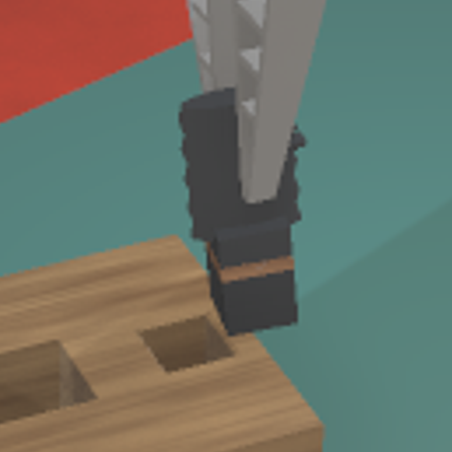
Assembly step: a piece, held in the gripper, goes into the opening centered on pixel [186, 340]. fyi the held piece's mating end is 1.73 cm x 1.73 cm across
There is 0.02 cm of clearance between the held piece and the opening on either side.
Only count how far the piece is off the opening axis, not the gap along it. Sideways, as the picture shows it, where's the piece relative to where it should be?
Too far right
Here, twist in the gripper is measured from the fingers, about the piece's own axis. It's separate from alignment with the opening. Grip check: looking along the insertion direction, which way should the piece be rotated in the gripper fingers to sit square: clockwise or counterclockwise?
Counterclockwise
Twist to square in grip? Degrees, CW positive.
-11°
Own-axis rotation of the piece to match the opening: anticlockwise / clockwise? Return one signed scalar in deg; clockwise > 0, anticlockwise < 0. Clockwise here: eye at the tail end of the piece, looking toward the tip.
-11
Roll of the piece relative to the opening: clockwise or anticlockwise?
Clockwise
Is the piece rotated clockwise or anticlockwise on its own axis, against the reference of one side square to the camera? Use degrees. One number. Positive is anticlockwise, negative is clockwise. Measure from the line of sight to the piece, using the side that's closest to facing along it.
+11
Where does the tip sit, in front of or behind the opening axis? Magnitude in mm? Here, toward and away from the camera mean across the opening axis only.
Behind, 10 mm
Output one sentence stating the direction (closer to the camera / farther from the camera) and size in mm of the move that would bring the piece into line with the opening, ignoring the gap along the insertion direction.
Move it 10 mm closer to the camera.
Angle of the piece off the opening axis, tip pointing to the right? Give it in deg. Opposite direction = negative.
+5
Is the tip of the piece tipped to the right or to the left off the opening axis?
Right
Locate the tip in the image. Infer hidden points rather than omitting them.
(254, 311)
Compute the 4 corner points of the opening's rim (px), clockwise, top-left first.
(137, 328), (205, 311), (236, 353), (167, 370)
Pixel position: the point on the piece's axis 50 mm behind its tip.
(237, 129)
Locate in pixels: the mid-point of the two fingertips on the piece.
(244, 179)
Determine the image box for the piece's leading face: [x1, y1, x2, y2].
[212, 287, 296, 336]
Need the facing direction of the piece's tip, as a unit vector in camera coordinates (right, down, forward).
[0.12, 0.91, 0.41]
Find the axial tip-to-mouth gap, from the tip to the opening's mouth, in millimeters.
1 mm
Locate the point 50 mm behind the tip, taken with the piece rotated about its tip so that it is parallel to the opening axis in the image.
(257, 133)
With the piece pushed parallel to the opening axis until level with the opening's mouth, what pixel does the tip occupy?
(254, 316)
